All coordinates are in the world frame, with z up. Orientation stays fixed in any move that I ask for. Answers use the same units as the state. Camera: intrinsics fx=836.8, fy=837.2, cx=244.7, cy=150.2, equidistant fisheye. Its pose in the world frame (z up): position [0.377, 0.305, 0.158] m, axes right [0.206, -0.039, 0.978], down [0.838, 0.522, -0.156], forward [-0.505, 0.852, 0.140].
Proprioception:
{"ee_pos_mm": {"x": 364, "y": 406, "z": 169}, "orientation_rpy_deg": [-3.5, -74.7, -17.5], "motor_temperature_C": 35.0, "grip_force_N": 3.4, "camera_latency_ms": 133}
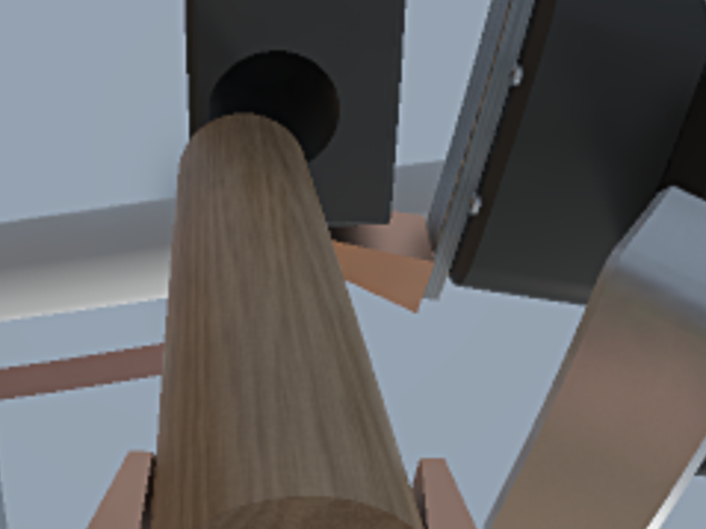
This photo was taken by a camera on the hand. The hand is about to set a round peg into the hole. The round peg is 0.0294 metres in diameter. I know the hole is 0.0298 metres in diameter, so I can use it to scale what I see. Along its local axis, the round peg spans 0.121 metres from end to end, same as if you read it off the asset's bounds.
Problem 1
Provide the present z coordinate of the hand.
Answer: 169

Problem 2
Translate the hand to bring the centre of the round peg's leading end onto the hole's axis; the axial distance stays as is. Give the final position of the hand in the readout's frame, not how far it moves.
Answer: {"x": 357, "y": 394, "z": 177}

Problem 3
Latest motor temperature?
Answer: 35.0 C
